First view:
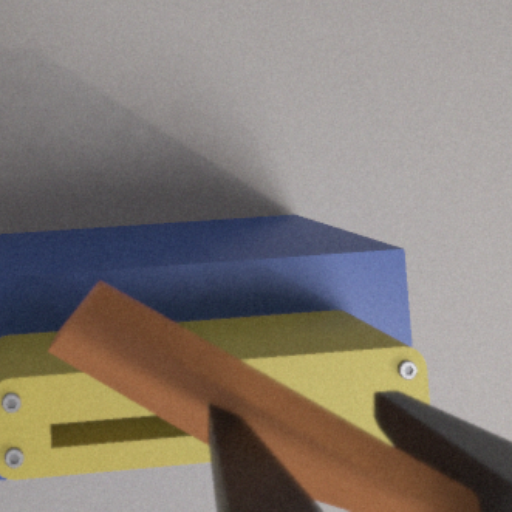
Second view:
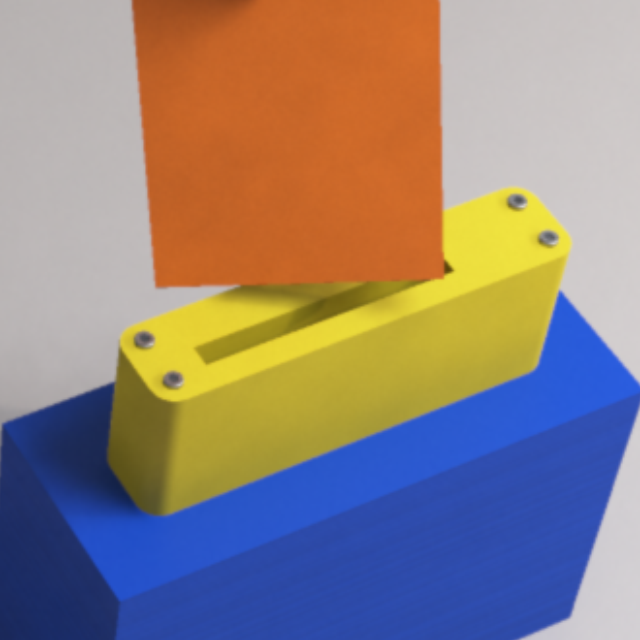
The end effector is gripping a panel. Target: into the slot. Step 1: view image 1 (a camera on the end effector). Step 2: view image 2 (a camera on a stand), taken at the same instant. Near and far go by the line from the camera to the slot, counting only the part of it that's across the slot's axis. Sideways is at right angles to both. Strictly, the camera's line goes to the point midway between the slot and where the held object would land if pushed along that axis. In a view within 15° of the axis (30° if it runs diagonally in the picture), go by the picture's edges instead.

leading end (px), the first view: [169, 411]
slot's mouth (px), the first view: [183, 424]
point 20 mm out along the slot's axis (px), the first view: [204, 457]
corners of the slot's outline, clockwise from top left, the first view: [50, 424], [312, 401], [314, 425], [51, 448]
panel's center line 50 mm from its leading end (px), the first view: [220, 414]
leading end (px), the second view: [298, 279]
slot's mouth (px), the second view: [325, 308]
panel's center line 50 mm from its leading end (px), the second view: [288, 78]
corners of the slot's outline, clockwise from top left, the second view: [193, 347], [441, 254], [455, 271], [206, 365]
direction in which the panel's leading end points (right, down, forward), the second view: [0.10, 0.82, 0.56]
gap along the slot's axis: 6.4 mm
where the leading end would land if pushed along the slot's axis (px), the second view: [295, 298]
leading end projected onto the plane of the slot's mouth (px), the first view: [163, 402]
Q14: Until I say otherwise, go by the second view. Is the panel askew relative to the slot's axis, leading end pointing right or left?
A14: right
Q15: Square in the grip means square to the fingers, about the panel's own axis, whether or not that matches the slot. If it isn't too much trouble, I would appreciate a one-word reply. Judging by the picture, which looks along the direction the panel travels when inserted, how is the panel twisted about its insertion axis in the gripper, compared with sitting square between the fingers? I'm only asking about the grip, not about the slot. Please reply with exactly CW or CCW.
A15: CW
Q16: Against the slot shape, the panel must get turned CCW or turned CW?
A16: CCW
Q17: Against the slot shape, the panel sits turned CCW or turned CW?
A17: CW
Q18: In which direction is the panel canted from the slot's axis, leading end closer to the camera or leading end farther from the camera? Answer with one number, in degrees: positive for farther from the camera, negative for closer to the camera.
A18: -15
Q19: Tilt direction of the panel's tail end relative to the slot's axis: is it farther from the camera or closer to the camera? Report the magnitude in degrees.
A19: farther, 15 degrees
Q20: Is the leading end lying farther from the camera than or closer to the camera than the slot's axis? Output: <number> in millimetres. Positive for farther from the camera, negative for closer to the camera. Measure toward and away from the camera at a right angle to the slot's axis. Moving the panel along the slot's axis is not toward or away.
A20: 1.5
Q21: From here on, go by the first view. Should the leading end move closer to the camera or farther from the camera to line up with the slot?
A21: farther
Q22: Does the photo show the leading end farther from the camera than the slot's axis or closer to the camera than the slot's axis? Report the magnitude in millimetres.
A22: closer, 7.1 mm
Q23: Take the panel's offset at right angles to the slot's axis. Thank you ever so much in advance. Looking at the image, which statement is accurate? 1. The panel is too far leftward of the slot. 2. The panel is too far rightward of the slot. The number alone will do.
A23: 1
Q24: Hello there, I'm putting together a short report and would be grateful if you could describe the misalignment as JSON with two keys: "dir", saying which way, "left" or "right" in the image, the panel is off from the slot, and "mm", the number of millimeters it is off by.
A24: {"dir": "left", "mm": 1.4}
